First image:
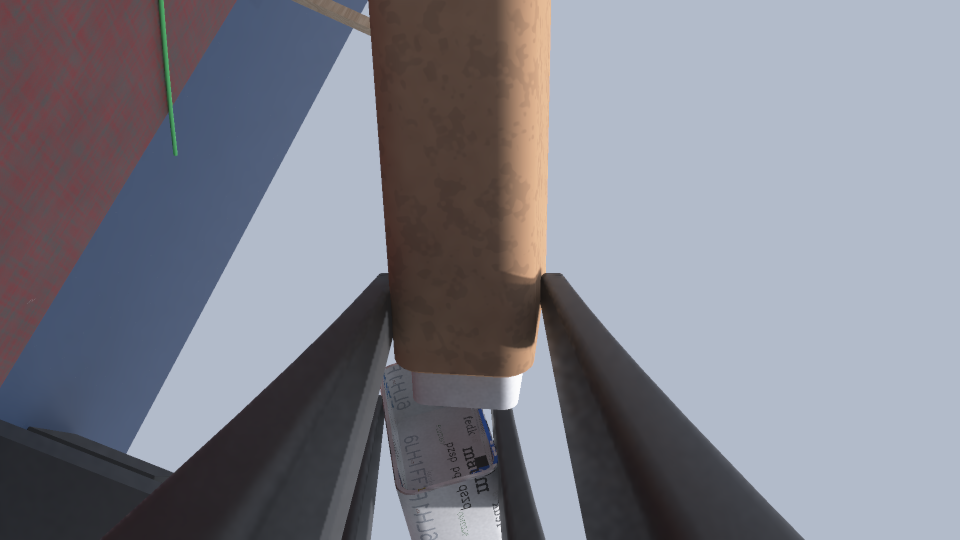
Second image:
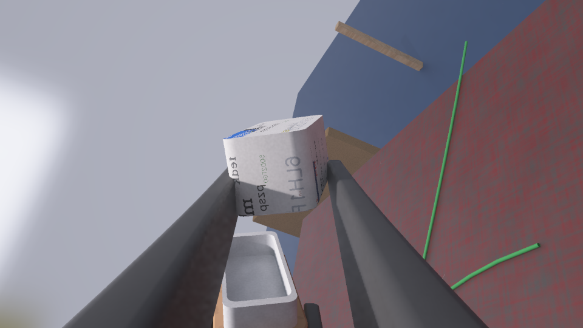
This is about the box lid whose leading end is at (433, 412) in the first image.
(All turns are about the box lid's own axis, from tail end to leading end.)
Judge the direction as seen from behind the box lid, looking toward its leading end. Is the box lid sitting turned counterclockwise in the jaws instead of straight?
no
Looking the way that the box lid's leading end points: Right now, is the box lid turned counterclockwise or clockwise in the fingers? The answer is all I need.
clockwise
